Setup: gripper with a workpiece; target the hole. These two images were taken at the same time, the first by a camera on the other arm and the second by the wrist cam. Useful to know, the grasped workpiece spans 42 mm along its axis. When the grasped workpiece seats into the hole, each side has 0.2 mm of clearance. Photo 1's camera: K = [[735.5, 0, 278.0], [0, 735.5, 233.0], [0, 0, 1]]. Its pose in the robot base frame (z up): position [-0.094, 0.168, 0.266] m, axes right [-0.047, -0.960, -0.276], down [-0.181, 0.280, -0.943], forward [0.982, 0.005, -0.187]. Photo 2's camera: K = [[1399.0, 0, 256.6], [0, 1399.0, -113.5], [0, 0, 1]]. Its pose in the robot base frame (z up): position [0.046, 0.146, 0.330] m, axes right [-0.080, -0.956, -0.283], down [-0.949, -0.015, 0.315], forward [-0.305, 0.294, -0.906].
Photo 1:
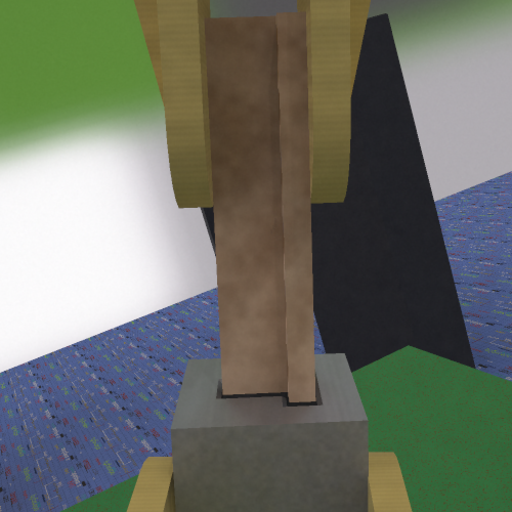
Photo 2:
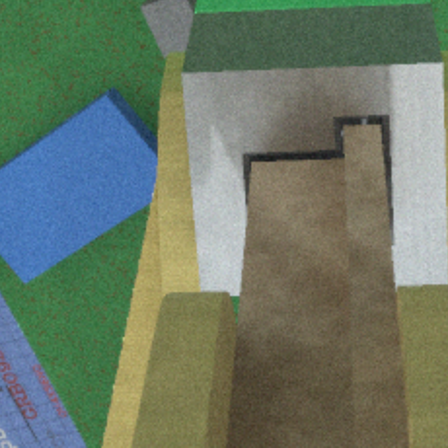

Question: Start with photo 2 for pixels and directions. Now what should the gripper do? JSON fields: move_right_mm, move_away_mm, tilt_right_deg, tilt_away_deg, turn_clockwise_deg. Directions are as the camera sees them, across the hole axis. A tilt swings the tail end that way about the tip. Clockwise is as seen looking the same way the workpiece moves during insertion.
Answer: {"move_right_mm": 0.0, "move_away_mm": 0.0, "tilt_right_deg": 0, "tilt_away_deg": 0, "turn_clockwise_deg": 0}
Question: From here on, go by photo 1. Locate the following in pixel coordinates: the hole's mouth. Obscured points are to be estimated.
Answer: [267, 386]
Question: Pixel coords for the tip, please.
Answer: [267, 385]
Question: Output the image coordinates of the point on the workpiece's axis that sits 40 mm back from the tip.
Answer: [254, 36]
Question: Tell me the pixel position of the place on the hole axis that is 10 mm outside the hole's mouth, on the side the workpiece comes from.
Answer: [264, 305]
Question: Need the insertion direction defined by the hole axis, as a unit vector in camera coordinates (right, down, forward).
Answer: [0.03, 0.98, 0.18]
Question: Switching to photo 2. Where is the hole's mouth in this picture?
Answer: [318, 183]
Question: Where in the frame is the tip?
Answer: [318, 184]
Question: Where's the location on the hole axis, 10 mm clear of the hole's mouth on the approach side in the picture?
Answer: [318, 252]
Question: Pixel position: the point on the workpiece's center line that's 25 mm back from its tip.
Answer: [318, 384]
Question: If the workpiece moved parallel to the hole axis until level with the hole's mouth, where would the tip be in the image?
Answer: [318, 183]
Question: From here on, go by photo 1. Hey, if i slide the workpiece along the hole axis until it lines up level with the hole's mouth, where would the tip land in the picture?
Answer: [267, 386]
